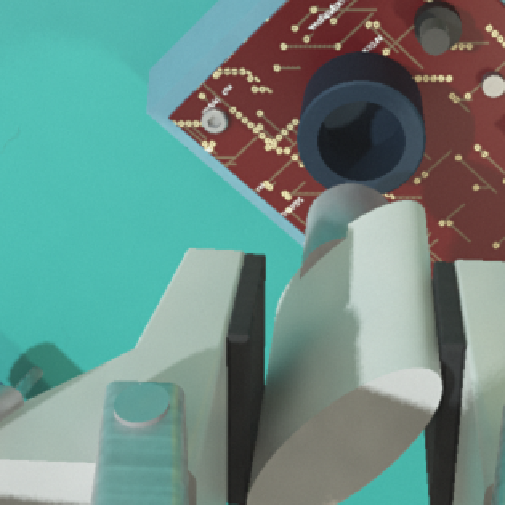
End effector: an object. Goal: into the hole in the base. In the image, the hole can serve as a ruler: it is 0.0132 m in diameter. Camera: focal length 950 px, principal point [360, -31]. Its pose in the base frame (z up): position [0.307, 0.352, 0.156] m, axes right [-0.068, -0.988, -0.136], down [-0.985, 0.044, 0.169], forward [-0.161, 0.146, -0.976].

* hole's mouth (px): [361, 141]
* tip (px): [351, 220]
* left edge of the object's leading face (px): [309, 219]
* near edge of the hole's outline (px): [362, 101]
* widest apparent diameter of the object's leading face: 84 px
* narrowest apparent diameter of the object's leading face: 73 px
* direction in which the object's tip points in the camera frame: [0.01, -0.29, 0.96]
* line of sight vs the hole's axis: 27°
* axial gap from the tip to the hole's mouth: 11 mm
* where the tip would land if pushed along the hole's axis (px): [353, 180]
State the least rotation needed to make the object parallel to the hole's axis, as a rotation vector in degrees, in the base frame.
[0, 0, 0]
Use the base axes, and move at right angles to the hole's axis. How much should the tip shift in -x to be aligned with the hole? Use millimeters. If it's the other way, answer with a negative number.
-6
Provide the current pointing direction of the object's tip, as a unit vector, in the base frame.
[0.13, 0.11, -0.99]
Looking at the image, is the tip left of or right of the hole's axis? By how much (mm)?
1 mm left
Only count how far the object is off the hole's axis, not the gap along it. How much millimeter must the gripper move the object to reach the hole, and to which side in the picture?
1 mm to the right
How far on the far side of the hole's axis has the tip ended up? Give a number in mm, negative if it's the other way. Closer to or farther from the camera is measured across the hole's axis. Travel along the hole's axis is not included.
7
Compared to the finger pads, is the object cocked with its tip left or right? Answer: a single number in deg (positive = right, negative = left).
0
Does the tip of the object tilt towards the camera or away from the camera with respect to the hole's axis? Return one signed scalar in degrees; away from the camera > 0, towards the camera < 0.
0
